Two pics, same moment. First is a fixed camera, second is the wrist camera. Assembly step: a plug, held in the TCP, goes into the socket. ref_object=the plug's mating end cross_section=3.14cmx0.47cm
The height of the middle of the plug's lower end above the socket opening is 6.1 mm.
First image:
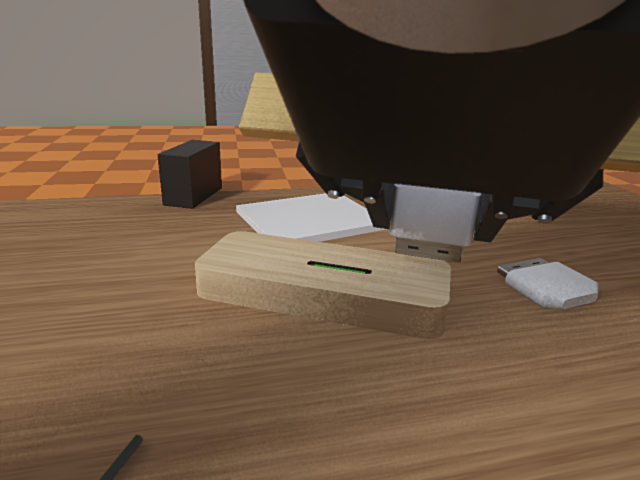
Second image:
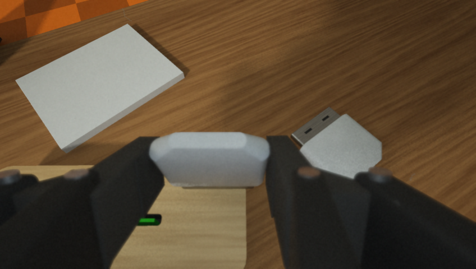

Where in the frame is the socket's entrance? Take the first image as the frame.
[339, 267]

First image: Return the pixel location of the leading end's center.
[427, 256]

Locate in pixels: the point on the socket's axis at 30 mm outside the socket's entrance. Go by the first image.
[342, 208]

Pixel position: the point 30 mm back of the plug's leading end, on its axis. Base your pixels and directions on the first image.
[435, 197]

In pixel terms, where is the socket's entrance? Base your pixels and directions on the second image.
[124, 219]

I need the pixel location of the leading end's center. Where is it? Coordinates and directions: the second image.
[218, 183]

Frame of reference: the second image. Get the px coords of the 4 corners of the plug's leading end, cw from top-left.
[182, 178], [254, 178], [254, 189], [181, 189]

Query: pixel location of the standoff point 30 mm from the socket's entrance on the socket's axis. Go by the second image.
[88, 198]

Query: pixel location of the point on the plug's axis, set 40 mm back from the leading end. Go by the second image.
[207, 140]

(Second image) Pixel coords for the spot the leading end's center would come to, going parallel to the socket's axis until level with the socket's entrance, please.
[219, 188]

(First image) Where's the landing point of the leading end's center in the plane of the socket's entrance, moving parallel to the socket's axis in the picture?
[425, 267]

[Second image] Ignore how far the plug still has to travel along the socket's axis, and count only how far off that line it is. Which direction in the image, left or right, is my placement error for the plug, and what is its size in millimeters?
Right, 40 mm

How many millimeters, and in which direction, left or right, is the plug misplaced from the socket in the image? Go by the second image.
40 mm, right

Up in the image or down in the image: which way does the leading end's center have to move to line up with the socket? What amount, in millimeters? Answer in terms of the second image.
Down, 14 mm

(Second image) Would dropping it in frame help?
Yes

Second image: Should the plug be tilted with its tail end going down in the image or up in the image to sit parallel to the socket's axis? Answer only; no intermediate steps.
Up

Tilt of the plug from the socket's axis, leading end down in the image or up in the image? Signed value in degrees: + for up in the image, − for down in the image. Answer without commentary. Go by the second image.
2
